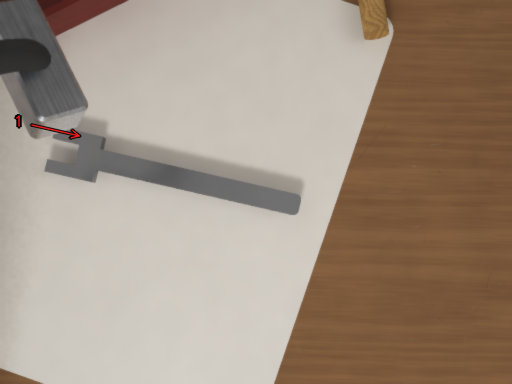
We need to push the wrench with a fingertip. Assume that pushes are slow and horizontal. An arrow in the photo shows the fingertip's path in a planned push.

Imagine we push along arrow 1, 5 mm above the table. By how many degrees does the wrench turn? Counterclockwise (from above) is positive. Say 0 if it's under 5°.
0
